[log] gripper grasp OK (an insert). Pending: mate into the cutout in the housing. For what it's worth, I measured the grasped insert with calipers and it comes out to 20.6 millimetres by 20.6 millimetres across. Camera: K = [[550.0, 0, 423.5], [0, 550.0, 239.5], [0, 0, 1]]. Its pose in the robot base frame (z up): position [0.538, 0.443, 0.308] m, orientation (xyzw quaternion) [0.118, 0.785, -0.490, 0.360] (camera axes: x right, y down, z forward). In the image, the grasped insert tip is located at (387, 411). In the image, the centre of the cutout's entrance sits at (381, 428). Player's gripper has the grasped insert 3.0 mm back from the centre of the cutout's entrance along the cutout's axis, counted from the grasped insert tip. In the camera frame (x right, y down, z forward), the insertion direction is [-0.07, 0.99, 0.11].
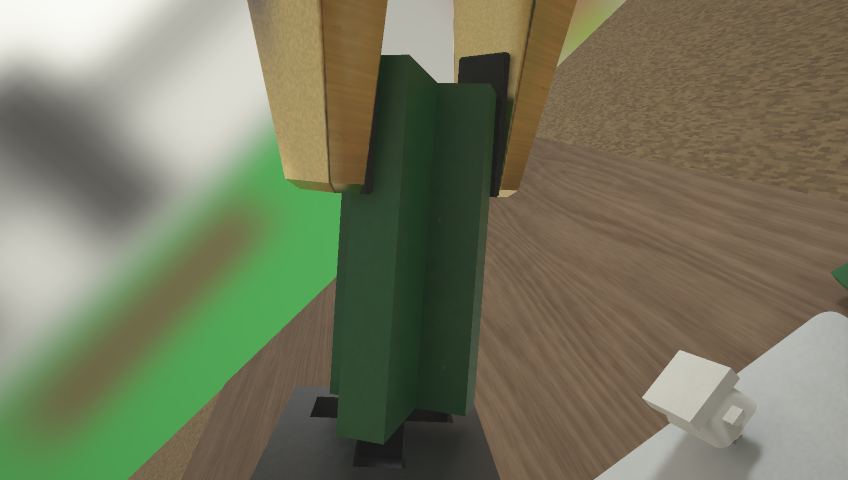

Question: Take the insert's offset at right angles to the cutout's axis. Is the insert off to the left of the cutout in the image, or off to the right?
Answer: It's off to the right.
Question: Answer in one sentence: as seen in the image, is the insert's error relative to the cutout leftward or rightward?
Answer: Its error is rightward.
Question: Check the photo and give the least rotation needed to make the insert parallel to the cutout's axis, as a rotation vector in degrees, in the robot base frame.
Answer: [-2, 0, -2]
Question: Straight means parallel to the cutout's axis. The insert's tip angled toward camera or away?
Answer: toward
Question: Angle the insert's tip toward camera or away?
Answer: away
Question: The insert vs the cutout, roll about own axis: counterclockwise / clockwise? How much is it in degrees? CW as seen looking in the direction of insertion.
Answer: 19° clockwise
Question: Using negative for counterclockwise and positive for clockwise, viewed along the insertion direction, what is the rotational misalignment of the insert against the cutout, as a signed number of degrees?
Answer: +19°
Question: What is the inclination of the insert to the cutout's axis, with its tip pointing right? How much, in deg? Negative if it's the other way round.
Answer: 0
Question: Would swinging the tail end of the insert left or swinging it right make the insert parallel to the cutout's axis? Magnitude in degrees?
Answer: 0°
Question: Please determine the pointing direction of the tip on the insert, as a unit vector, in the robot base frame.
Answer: [0.61, 0.46, -0.65]
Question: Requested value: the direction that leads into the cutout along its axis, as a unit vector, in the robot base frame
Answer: [0.63, 0.41, -0.66]
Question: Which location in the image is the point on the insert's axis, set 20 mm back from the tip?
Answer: (397, 268)
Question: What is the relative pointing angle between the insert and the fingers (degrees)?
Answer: 4
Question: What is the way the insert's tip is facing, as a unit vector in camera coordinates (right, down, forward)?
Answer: [-0.07, 1.00, 0.05]
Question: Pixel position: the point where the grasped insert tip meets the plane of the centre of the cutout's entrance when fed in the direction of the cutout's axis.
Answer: (386, 432)
